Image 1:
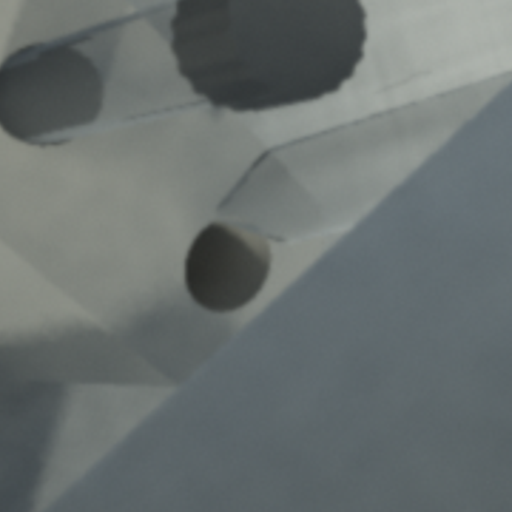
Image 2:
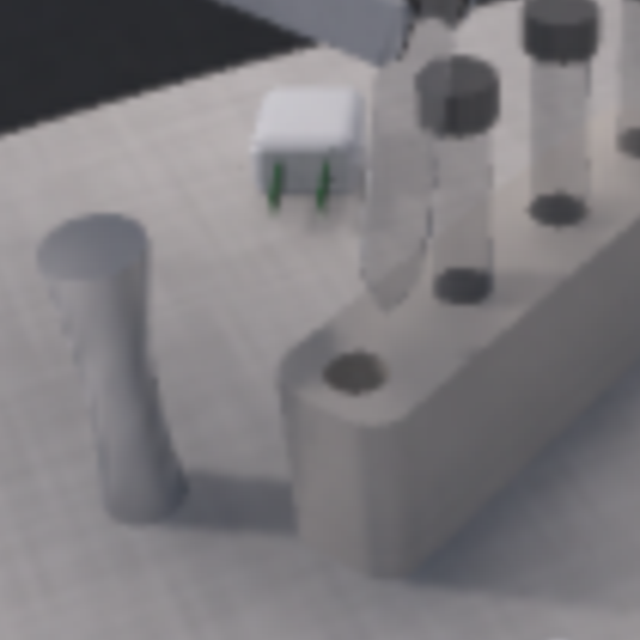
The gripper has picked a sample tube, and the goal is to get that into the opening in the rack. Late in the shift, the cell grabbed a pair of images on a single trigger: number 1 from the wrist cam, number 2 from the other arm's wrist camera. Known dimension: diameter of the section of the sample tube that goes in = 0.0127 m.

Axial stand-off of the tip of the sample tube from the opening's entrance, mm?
10.4 mm

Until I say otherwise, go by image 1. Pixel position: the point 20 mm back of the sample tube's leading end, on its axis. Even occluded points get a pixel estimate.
(336, 179)

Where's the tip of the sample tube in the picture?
(226, 211)

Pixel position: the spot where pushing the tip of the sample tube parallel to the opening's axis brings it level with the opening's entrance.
(183, 216)

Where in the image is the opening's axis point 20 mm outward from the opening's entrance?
(316, 256)

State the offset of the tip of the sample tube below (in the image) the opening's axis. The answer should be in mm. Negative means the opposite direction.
-7.1

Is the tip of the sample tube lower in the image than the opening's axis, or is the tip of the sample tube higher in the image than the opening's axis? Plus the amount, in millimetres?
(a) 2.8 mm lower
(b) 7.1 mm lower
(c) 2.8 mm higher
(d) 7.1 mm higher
d

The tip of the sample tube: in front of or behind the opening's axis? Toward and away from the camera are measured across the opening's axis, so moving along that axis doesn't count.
In front

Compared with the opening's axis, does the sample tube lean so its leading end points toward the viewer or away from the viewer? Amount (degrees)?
6.9° toward

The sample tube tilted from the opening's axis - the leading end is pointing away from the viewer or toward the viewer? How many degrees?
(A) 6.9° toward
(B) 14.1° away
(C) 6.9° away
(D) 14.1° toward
A

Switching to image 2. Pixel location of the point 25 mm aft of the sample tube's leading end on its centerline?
(397, 214)

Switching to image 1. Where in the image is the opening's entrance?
(229, 263)

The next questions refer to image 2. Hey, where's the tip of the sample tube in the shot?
(386, 307)

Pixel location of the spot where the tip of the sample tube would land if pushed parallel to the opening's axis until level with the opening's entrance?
(389, 347)

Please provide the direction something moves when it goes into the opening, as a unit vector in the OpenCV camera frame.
[0.01, 0.62, 0.79]

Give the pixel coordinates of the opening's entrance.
(356, 372)

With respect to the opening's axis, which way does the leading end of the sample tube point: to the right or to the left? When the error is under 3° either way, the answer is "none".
Left
